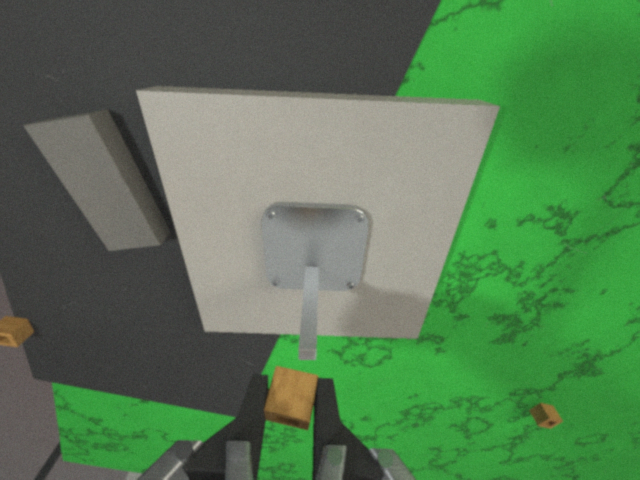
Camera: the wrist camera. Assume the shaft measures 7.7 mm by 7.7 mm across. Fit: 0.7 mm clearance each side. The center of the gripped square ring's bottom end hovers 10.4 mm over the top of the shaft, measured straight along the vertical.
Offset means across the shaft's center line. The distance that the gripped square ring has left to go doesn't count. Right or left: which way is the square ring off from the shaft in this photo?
It's off to the left.
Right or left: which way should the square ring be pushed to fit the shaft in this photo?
It should be pushed to the right.
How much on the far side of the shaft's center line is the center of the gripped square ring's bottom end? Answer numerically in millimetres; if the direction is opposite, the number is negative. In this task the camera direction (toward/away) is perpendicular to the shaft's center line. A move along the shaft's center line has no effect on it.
-0.6
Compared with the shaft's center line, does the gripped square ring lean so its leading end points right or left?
right
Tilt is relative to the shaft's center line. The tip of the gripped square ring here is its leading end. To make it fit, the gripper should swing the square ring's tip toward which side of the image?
Left
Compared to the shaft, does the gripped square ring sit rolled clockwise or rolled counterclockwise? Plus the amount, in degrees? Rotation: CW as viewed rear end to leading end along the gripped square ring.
clockwise, 3°
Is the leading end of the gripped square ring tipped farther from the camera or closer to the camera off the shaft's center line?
closer
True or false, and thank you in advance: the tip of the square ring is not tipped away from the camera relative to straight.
True
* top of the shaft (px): (307, 355)
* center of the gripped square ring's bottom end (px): (296, 377)
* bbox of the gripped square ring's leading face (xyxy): [275, 365, 318, 388]
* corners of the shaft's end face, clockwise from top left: (300, 350), (314, 351), (314, 360), (300, 359)
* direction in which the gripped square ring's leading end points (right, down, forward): [0.19, -0.71, 0.68]
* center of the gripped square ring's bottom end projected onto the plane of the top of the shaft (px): (298, 354)
